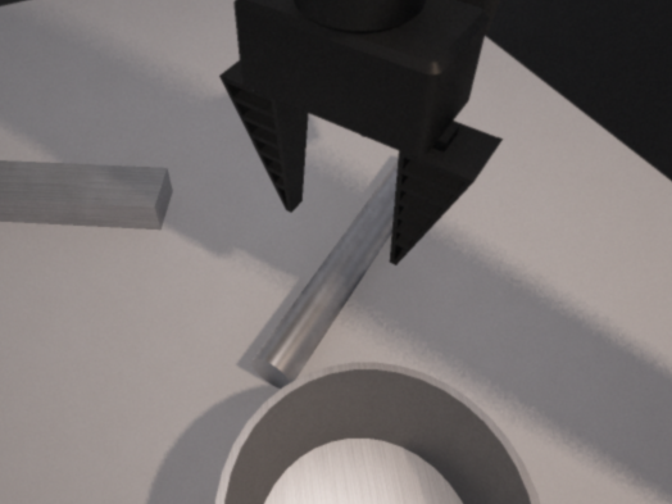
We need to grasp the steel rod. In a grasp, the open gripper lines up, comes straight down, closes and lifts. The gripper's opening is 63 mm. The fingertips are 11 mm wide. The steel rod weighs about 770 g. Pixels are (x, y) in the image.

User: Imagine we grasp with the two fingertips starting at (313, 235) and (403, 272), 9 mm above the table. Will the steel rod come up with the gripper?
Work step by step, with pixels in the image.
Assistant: Way in: clear.
The fingers overlap it by 17 mm from their tips.
Width at the pads: 25 mm
Once gripped, the pads press on it head-on.
Weight: about 770 g
Center of mass: (356, 250), 1 mm horizontally from the middle of where it's gripped
The pads can hold that.
Answer: Yes
